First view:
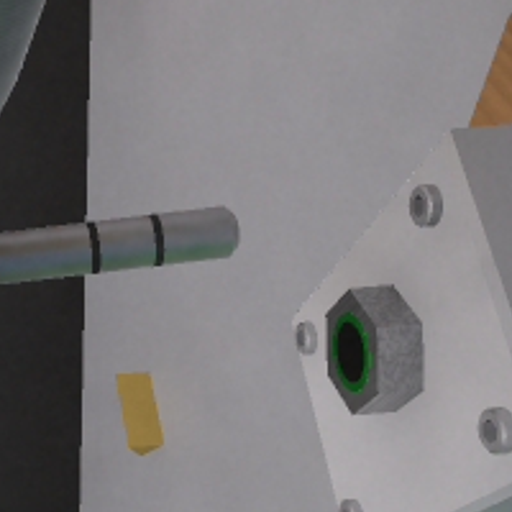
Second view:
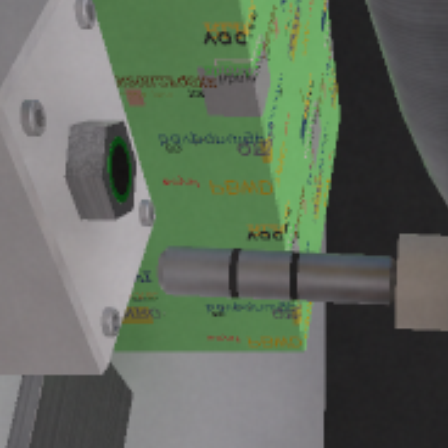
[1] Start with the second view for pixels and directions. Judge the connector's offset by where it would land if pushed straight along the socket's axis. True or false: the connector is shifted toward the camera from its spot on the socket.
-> True

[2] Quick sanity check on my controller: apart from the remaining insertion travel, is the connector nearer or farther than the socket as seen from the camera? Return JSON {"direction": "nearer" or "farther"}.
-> {"direction": "nearer"}

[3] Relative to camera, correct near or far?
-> Far

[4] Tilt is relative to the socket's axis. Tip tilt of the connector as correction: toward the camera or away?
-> As correction, the tip should be tilted 3° away from the camera.

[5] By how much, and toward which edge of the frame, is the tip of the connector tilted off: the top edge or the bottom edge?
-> 3° toward the top edge

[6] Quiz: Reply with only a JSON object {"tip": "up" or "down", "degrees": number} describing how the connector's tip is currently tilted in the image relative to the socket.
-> {"tip": "up", "degrees": 3}

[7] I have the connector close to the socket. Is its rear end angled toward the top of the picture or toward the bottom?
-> Bottom

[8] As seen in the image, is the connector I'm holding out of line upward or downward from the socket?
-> downward

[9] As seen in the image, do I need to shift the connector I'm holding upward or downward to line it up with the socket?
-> upward
